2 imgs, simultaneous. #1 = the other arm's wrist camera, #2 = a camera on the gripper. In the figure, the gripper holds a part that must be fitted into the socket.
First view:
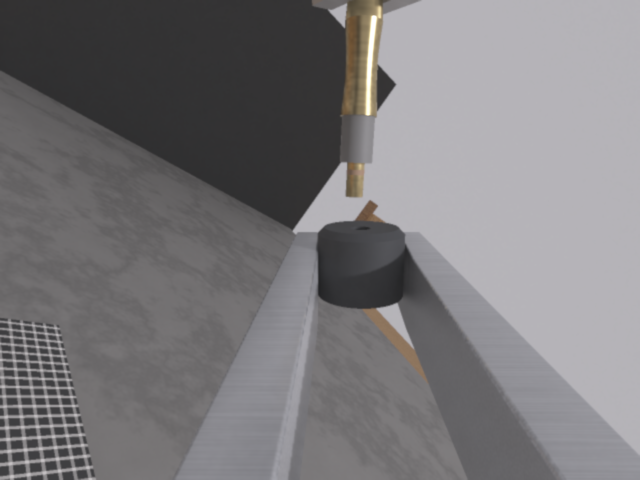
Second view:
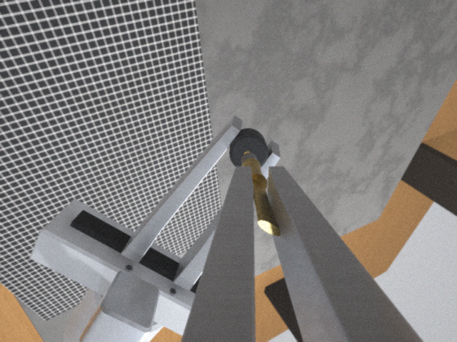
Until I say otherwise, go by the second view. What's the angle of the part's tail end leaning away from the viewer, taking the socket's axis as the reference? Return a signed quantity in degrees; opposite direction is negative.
0.6
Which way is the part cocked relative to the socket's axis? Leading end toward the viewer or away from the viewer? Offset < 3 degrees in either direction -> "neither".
neither
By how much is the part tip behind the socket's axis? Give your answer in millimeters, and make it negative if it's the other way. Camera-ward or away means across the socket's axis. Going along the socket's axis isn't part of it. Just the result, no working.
-2.7
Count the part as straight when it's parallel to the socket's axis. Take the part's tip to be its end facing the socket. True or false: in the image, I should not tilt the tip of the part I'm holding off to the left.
True
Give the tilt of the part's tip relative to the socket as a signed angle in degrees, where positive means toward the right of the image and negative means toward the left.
-2.9°
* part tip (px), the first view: [354, 196]
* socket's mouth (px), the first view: [360, 228]
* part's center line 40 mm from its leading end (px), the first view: [364, 9]
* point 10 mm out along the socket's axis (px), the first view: [361, 184]
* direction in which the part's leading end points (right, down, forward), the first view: [-0.04, 0.98, 0.19]
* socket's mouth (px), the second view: [246, 156]
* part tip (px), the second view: [247, 155]
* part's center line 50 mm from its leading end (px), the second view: [260, 198]
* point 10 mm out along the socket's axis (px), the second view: [247, 162]
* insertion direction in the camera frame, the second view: [0.02, -0.34, 0.94]
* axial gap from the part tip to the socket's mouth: 6.9 mm
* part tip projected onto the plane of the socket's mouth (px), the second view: [246, 151]
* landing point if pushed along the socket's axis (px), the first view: [353, 226]
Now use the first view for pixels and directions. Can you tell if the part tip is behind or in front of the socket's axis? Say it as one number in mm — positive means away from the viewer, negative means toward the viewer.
2.2
